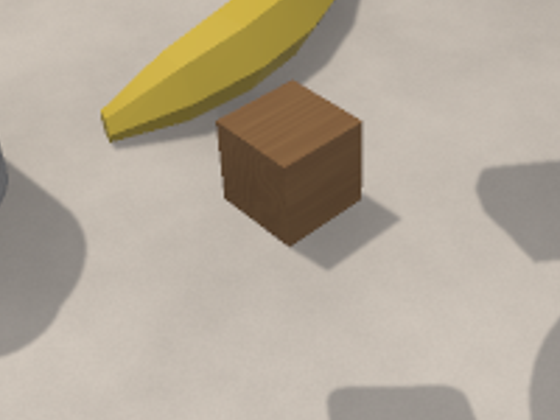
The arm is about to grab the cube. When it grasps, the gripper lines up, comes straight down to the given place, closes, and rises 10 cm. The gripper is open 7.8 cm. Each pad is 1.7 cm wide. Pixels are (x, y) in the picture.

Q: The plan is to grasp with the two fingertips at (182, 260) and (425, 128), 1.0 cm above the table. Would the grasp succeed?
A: Yes
